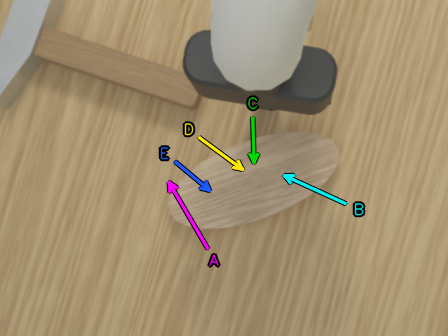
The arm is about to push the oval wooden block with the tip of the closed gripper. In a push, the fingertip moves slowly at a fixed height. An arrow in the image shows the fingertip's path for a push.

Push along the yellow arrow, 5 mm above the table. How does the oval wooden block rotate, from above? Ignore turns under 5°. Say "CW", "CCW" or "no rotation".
no rotation
